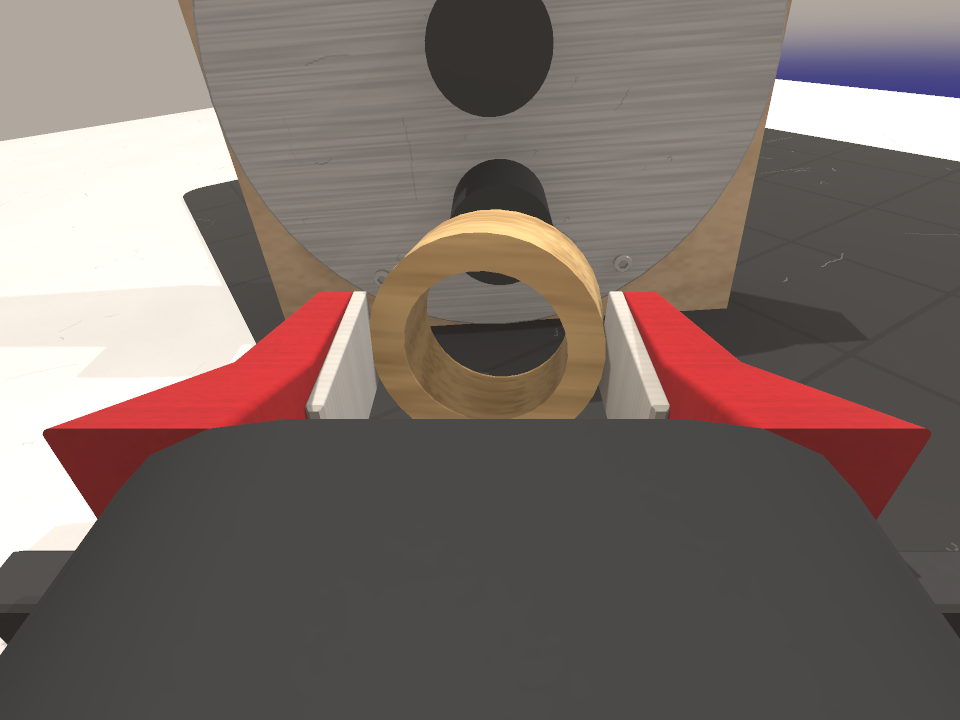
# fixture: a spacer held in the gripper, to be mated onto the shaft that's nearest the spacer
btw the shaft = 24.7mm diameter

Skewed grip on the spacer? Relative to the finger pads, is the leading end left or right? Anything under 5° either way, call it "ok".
right
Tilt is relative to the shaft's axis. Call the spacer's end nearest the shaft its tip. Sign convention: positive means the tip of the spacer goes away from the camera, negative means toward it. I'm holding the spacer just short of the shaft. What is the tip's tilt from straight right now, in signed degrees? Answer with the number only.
7.9
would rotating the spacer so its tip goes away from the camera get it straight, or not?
no
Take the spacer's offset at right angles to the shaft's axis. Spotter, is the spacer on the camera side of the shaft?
Yes
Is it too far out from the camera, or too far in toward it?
Too far in toward the camera, 1.6 mm.
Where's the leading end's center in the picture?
(496, 313)
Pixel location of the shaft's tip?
(500, 237)
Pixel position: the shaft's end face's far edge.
(502, 285)
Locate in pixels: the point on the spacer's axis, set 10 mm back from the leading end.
(488, 337)
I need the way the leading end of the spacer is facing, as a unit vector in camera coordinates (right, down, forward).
[0.14, -0.46, 0.87]
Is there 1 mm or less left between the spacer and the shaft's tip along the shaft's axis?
no
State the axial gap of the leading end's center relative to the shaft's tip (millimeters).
37.5 mm
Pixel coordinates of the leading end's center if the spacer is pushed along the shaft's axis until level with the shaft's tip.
(495, 231)
